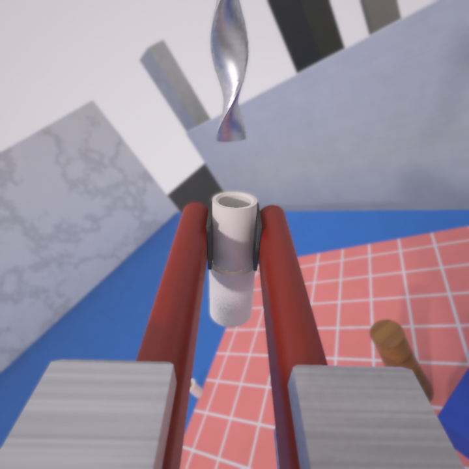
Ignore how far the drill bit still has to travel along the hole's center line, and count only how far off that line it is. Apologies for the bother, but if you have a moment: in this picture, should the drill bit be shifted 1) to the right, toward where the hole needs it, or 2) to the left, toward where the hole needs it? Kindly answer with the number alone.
1
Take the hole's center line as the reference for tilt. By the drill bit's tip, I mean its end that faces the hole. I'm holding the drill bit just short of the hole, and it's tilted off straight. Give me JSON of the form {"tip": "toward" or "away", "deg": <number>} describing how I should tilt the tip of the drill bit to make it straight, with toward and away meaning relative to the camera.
{"tip": "toward", "deg": 9}
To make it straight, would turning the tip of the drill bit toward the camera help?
Yes
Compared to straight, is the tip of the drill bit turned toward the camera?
No
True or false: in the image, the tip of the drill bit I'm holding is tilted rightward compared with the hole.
True
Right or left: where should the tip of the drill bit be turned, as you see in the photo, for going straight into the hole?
left
